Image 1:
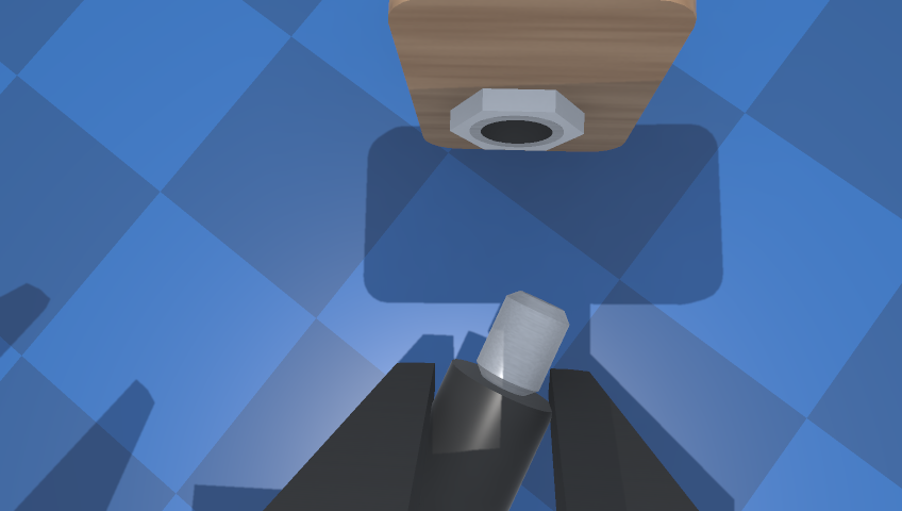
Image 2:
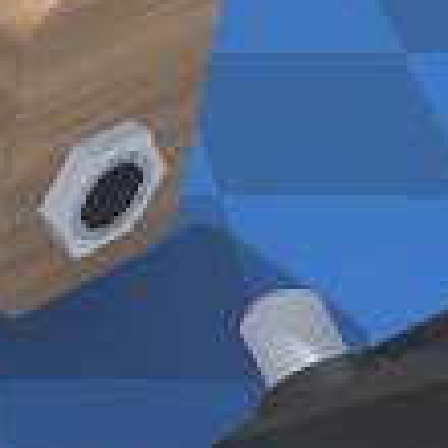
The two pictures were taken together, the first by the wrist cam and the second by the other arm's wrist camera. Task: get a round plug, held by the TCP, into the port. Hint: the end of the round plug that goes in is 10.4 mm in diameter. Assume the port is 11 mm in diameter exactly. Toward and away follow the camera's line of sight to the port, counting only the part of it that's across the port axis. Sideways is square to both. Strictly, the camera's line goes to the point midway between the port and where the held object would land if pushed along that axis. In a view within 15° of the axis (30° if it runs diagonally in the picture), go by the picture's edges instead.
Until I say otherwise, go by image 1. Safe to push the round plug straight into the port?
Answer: No. Swing the round plug's back end 23° to the right and 8° nearer to the camera, pivoting on its tip. Move the round plug 0.0046 m to the left and 0.0034 m nearer to the camera. Then guide it straight in.
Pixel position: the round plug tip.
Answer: (542, 300)
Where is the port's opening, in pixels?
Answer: (516, 132)
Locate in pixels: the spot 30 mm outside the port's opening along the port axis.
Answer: (510, 329)
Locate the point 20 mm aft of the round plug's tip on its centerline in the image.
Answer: (486, 420)
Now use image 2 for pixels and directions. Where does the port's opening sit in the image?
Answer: (111, 196)
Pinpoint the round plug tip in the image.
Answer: (275, 306)
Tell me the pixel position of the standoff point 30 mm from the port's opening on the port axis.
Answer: (283, 325)
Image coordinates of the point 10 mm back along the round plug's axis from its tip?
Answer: (308, 369)
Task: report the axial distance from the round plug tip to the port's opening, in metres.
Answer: 0.0253
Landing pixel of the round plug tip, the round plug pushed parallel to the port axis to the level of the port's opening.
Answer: (134, 201)
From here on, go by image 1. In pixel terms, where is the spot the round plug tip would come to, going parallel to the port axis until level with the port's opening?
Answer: (546, 139)
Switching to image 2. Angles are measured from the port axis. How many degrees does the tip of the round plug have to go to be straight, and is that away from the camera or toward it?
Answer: 10°, toward the camera
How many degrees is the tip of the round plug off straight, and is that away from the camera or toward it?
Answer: 10°, away from the camera
